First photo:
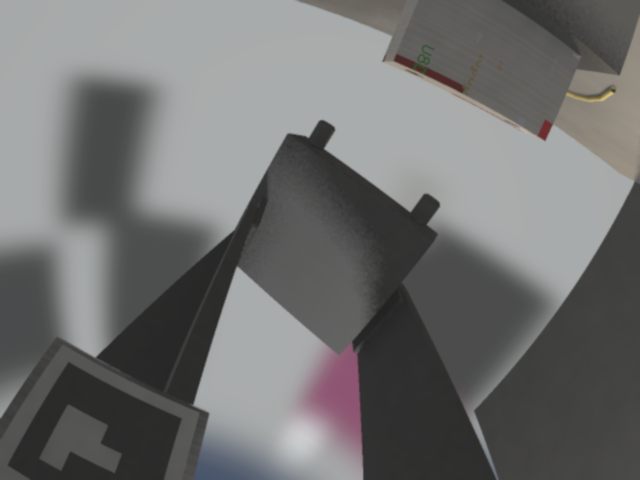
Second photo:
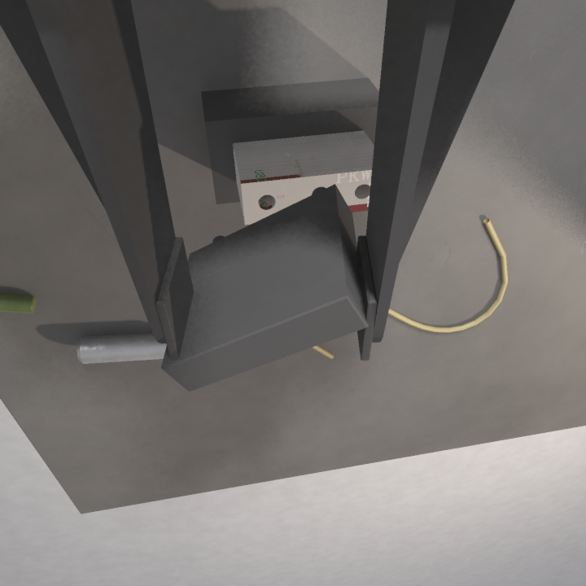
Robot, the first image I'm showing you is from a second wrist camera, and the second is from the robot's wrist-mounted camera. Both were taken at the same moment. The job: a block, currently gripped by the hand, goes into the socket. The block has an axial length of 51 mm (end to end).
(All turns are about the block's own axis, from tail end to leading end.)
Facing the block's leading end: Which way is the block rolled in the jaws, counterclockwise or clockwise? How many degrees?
clockwise, 28.7 degrees

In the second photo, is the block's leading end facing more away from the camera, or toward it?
away

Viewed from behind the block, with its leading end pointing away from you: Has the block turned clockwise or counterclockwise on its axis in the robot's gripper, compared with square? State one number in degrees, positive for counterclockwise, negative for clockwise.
28.7

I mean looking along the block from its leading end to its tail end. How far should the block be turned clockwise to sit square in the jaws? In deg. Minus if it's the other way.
-28.7

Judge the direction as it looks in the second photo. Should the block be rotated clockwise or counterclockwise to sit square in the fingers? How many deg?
clockwise, 28.7 degrees
